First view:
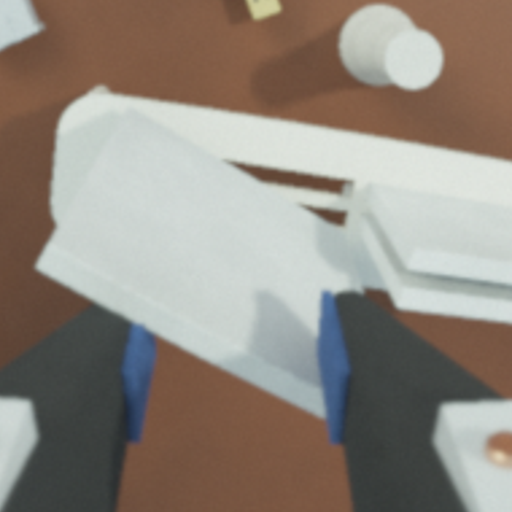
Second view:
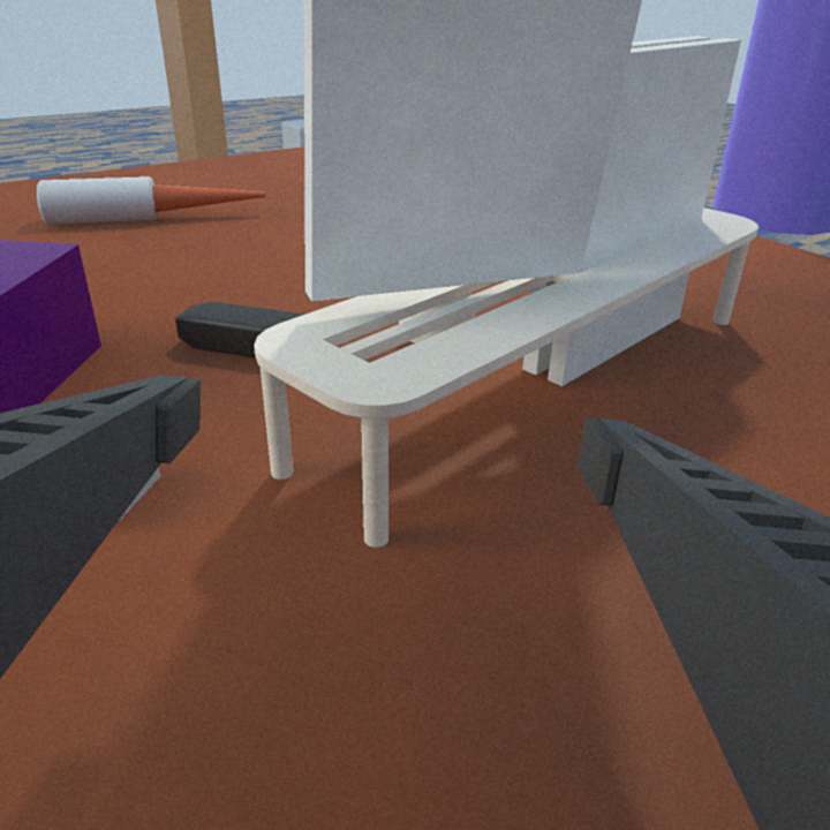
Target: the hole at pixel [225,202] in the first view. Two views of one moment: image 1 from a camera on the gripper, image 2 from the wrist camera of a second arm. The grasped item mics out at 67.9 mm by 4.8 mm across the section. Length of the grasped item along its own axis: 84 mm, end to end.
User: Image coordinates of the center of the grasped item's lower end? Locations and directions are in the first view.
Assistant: (235, 178)

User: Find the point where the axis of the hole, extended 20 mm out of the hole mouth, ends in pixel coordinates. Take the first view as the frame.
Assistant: (225, 225)

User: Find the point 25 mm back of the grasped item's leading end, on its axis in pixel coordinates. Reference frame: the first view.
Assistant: (234, 214)

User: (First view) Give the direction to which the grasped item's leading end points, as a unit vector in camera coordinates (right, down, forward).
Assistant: [0.00, -0.39, 0.92]

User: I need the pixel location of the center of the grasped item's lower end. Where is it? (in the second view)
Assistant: (451, 282)

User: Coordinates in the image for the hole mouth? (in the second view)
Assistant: (473, 310)

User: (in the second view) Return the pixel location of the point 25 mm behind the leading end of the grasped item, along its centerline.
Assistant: (464, 173)

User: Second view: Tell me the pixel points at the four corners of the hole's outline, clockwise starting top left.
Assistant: (350, 353), (552, 270), (570, 276), (369, 363)

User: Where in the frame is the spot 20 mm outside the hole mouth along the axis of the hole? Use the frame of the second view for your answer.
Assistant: (478, 223)

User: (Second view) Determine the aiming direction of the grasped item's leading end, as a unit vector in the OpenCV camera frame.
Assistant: [-0.08, 0.82, 0.57]

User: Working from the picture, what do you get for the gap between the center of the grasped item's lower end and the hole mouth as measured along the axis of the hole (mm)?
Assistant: 4.2

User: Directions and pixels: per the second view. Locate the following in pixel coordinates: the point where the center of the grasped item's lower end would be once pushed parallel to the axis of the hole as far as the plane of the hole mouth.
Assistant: (450, 298)

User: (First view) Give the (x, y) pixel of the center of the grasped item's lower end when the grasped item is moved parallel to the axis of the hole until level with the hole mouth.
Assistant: (235, 174)

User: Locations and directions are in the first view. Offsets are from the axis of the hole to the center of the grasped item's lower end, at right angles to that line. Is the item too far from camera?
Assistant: No

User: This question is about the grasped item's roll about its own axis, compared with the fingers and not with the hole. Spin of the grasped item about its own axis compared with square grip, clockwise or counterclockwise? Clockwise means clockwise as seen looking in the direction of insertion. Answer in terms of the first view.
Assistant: Clockwise

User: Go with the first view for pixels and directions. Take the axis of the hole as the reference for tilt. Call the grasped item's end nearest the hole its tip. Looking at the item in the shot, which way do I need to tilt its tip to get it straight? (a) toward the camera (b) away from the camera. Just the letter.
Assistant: b

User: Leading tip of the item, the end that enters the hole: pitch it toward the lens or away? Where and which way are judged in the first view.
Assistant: Away

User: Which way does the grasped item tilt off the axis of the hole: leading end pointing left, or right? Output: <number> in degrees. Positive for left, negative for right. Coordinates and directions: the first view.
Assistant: -1

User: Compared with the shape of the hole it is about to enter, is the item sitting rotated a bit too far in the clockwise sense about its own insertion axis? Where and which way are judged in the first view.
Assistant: Yes
